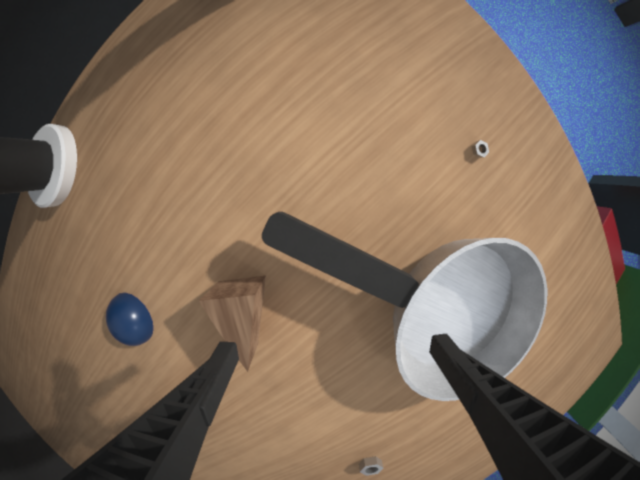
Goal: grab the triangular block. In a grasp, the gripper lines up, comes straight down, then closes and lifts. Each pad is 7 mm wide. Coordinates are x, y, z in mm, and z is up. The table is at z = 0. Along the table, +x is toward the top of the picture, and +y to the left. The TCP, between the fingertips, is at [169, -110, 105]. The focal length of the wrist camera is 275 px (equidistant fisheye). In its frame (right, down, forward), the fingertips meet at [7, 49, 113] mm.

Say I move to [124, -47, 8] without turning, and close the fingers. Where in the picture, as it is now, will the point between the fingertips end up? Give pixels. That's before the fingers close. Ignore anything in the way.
[251, 329]

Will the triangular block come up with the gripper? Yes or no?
Yes

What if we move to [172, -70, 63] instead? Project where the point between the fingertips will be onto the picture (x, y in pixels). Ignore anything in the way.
[261, 305]

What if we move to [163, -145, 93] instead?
[403, 345]

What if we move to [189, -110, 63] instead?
[331, 278]

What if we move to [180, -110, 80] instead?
[333, 305]

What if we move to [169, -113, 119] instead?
[346, 370]

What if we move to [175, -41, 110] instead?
[179, 337]

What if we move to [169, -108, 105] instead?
[331, 352]

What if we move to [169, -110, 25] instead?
[328, 288]
